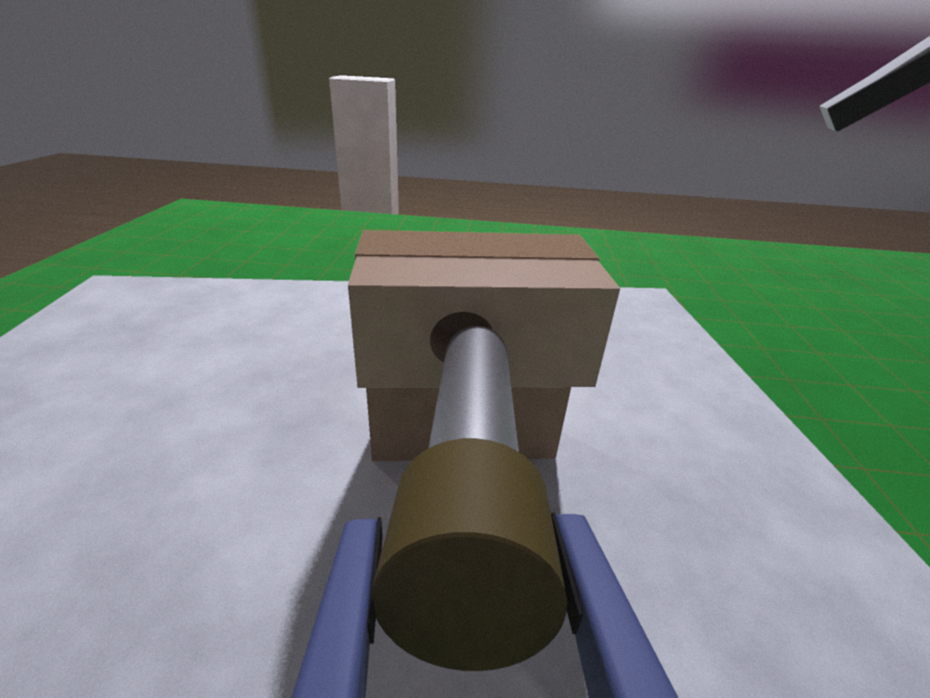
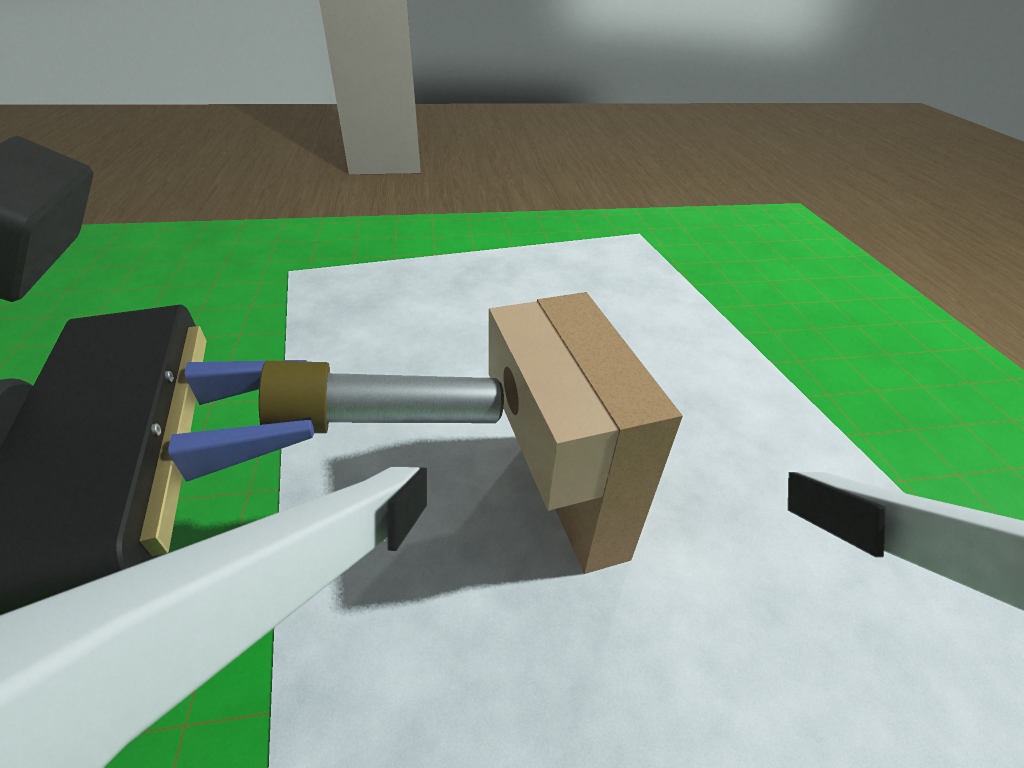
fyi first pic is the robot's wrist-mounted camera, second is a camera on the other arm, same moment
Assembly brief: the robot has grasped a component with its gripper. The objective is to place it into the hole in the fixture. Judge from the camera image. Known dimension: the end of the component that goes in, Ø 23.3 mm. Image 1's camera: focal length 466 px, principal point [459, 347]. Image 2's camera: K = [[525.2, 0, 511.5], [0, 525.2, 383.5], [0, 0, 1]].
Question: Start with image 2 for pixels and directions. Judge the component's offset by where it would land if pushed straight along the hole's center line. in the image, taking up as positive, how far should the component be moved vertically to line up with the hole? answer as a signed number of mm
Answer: +3.8 mm
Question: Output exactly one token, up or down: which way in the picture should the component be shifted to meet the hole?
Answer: up
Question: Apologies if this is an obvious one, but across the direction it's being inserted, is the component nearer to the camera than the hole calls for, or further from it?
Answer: nearer
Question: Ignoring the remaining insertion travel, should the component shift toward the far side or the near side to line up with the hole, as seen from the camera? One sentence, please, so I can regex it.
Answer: It should shift toward the far side.
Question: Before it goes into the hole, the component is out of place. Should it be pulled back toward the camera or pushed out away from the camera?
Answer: Pushed out
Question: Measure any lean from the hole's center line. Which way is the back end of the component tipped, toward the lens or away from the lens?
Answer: Toward the lens
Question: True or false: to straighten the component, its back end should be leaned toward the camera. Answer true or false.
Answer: false
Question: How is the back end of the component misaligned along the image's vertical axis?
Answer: Tilted up
